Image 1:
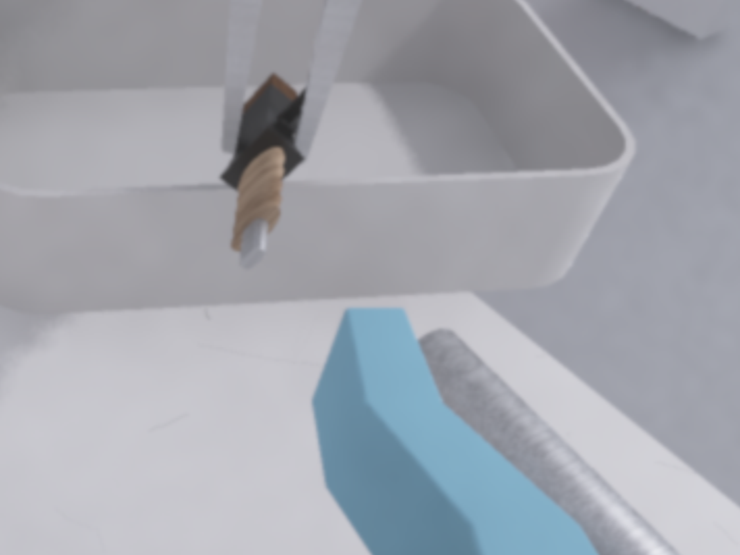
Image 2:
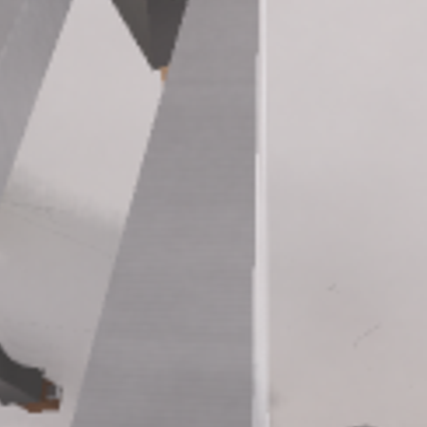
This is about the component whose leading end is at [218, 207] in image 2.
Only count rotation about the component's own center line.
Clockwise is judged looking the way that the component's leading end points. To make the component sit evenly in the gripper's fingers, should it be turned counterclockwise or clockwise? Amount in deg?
Clockwise, 31.5°
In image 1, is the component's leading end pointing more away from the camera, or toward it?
Toward
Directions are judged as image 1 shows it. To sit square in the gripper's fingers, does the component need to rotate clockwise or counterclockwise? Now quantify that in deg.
Counterclockwise, 31.5°
